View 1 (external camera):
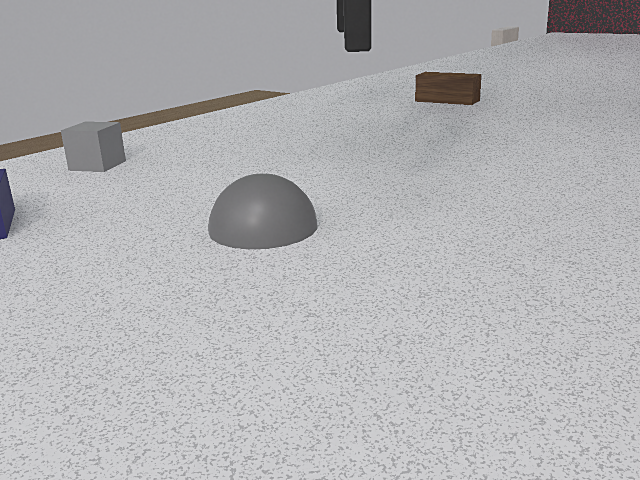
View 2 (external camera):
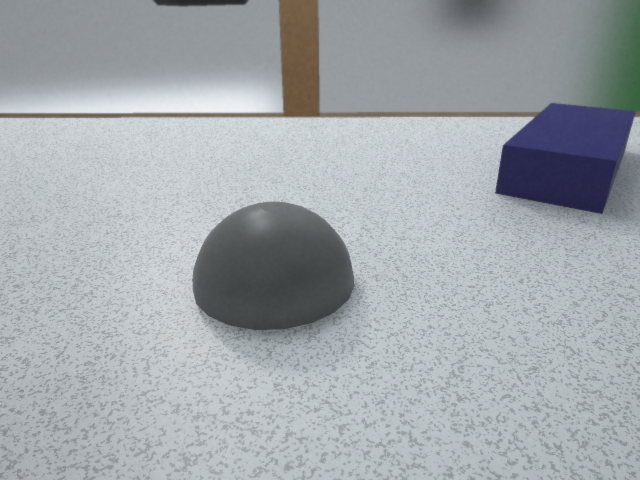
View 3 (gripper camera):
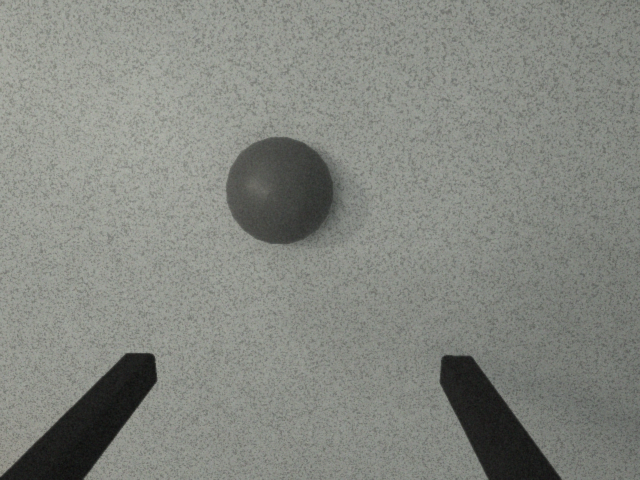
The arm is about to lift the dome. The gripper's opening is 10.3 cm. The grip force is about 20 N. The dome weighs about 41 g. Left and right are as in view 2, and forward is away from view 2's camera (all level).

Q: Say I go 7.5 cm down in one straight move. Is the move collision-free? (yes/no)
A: yes
